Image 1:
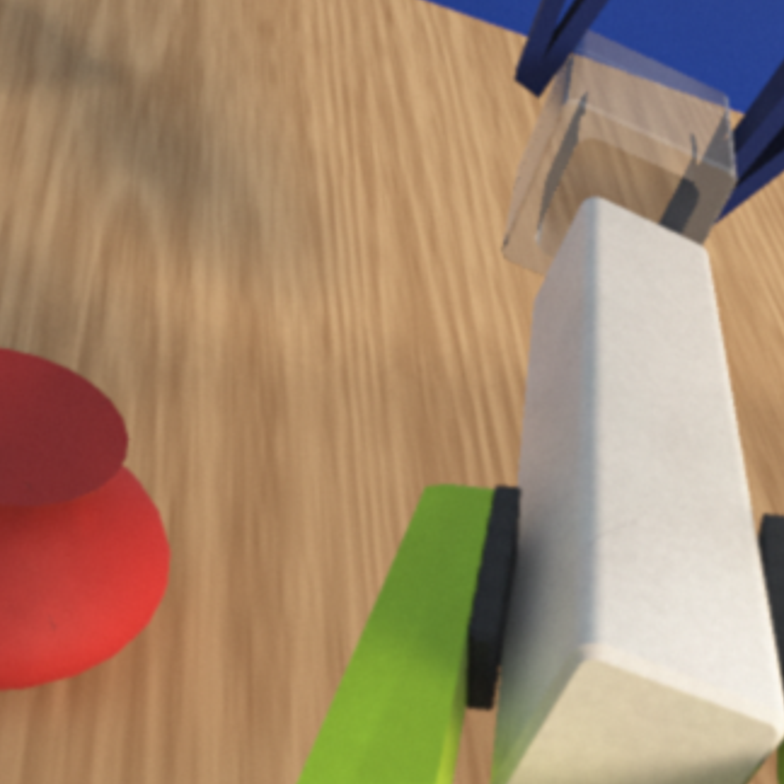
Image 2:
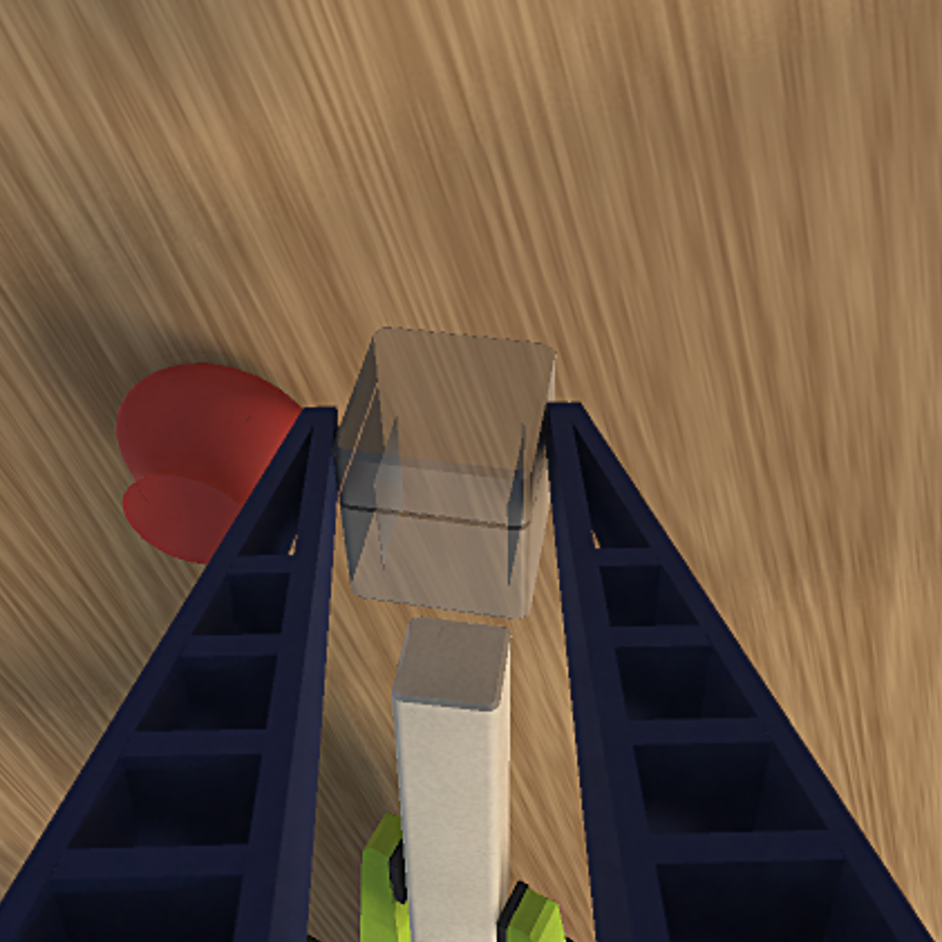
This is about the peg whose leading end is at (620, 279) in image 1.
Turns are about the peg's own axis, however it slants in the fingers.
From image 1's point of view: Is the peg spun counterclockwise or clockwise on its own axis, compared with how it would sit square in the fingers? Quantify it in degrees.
clockwise, 21°
